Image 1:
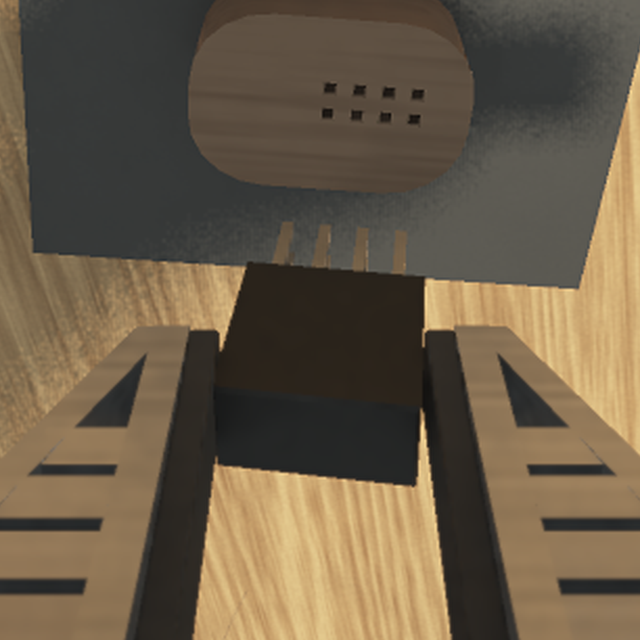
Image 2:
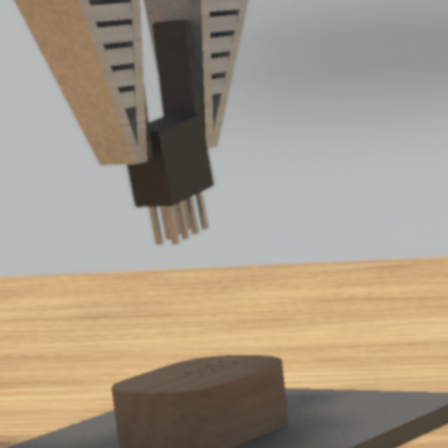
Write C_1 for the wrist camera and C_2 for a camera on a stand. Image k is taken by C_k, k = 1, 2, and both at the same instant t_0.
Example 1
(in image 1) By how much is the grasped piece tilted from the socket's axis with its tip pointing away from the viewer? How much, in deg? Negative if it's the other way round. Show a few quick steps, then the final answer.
If it were straight, the grasped piece would be seen about 40° from end-on
It's seen about 40° from end-on
Its back end leans 40 - 40 = 0°
=> 0
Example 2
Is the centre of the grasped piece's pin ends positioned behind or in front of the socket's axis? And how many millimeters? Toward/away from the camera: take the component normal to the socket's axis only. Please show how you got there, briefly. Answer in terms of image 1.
Image 1: tip at [344, 245], socket at [372, 104]
Image 2: tip at [182, 236], socket at [210, 367]
Let g be the gap along the axis, d the offset away from image 1's camera, and s the offset to the right in image 1
s ≈ -4.0 mm
In image 1 it looks 12.8 mm out along the axis: 0.52 g + 0.86 d + 0.03 s = 12.8
In image 2 it looks 24.7 mm out along the axis: 0.98 g - 0.08 d + 0.15 s = 24.7
Solving: g = 25.8 mm, d = -0.6 mm
=> In front, 0.6 mm
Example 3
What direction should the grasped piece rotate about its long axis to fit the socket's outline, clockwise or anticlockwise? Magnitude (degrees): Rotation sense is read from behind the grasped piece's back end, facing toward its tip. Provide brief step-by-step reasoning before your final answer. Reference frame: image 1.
Across its tip, its midline runs from [283, 241] to [406, 250]
Matched to the socket, that would run from [283, 236] to [405, 255]
So it's rolled about 5° anticlockwise
=> Clockwise, 5°
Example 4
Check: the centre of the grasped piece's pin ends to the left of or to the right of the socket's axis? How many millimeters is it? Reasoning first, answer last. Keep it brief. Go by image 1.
Tip at [344, 245], socket at [372, 104]
Gap along the axis ≈ 25.7 mm
Pushed straight in, it lands at [339, 103]
Its miss has a component of 33.2 px to the left
Scale that way ≈ 8.34 px/mm
Offset = 33.2 / 8.34 = 4.0 mm
=> Left, 4.0 mm
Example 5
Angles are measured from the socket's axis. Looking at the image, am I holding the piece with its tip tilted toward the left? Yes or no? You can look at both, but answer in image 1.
No
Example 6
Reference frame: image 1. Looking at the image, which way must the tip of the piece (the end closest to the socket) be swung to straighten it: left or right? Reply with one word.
left
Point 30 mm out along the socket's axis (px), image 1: [390, 278]
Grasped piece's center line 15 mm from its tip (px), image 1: [325, 371]
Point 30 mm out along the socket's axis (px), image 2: [192, 210]
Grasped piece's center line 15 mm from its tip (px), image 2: [167, 157]
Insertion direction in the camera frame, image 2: [0.07, 0.97, 0.21]
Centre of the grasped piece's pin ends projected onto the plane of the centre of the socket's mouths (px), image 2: [198, 371]
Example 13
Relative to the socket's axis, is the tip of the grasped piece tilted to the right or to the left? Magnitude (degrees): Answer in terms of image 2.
Right, 4°
